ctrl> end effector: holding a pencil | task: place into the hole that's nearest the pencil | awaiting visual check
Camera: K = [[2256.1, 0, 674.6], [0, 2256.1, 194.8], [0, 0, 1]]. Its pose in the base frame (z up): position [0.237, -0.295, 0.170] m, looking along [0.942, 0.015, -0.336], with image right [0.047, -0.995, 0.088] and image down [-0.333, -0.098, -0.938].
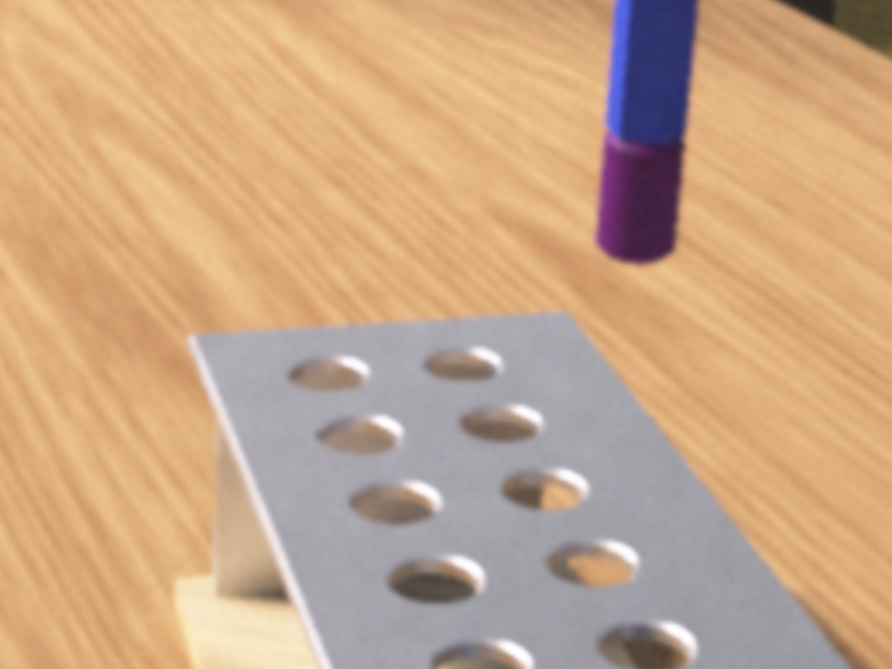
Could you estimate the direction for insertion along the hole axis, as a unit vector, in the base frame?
[0.00, 0.00, -1.00]
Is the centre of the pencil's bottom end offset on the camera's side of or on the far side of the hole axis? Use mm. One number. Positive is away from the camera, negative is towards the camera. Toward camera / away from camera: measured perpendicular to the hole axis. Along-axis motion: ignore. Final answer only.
-3.8
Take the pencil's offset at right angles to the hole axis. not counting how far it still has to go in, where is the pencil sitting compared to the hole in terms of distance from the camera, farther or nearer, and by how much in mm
nearer, 3.8 mm
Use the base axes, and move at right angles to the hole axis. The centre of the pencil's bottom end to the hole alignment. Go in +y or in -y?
+y
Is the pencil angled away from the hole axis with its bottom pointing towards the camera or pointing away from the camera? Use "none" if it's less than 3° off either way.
none
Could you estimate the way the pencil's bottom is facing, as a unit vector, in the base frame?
[0.01, 0.00, -1.00]
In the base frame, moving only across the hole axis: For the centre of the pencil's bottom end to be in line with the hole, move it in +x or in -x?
+x
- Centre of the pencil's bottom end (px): (634, 253)
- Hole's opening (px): (591, 562)
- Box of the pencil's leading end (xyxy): [603, 241, 665, 265]
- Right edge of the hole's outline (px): (635, 566)
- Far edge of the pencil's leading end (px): (635, 241)
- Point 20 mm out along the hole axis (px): (604, 405)
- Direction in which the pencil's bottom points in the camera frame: [-0.09, 0.93, 0.35]
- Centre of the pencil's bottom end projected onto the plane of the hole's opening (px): (606, 580)
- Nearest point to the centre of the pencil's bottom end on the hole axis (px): (618, 239)
